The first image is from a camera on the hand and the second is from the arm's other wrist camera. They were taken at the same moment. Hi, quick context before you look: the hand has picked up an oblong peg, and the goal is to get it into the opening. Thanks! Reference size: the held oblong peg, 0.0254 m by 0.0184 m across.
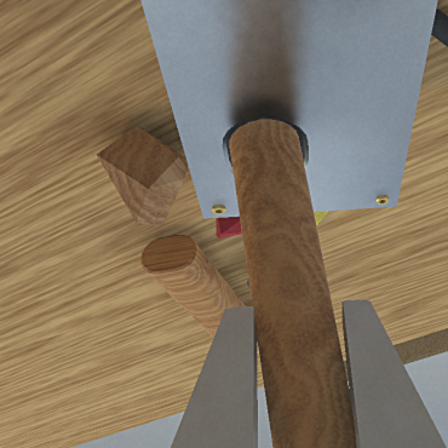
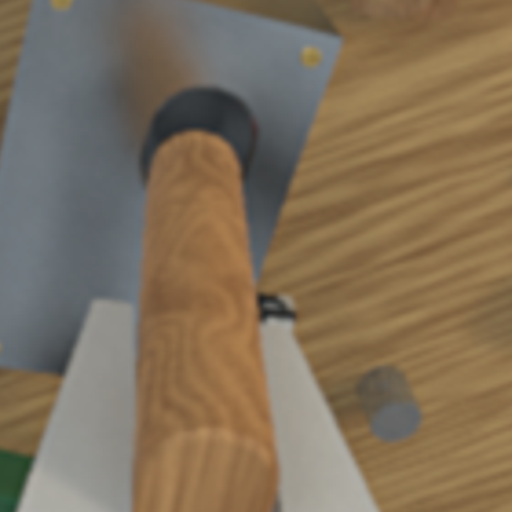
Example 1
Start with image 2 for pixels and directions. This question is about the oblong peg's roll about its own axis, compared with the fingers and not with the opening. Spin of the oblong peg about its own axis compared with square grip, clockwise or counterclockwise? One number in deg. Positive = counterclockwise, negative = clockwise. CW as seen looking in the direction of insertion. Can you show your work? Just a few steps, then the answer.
Across its tip, its midline runs from x=153, y=178 to x=229, y=191
Square in the fingers, that would run from x=154, y=176 to x=228, y=193
So it's rolled about 4° counterclockwise
Final answer: +4
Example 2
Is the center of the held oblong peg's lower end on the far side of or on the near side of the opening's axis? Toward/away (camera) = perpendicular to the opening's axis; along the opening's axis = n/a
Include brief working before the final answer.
Image 2: tip at x=191, y=185, opening at x=198, y=151
Image 1: tip at x=265, y=148, opening at x=266, y=153
Let g be the gap along the axis, d the offset away from image 2's camera, and s the offset to the right in image 2
s ≈ -2.8 mm
In image 2 it looks 6.6 mm out along the axis: 0.43 g + 0.9 d + 0.01 s = 6.6
In image 1 it looks -1.4 mm out along the axis: 0.79 g - 0.55 d + 0.27 s = -1.4
Solving: g = 3.2 mm, d = 5.8 mm
Final answer: far side
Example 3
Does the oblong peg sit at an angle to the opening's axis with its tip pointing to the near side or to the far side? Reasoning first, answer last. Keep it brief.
If it were straight, the oblong peg would be seen about 27° from end-on
It's seen about 26° from end-on
Its tail end leans 27 - 26 = 1° to the near side, so its tip points to the far side
Final answer: far side
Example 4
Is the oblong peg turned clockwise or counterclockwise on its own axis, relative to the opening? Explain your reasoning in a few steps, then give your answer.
Across its tip, its midline runs from x=153, y=178 to x=229, y=191
Matched to the opening, that would run from x=154, y=176 to x=228, y=193
So it's rolled about 4° counterclockwise
Final answer: counterclockwise
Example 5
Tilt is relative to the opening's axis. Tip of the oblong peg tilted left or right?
Right
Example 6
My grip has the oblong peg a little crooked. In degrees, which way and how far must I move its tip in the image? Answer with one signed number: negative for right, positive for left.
4°
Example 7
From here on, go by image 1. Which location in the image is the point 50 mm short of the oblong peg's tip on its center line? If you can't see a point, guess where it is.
x=294, y=313
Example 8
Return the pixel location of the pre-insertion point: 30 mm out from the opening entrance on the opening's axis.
x=273, y=245
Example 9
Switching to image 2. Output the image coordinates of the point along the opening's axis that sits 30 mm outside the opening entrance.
x=212, y=220
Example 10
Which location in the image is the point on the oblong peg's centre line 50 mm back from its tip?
x=195, y=317
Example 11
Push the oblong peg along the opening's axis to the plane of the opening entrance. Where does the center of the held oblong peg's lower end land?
x=190, y=178
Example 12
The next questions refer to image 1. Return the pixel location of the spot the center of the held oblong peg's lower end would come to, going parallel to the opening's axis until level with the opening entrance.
x=265, y=138
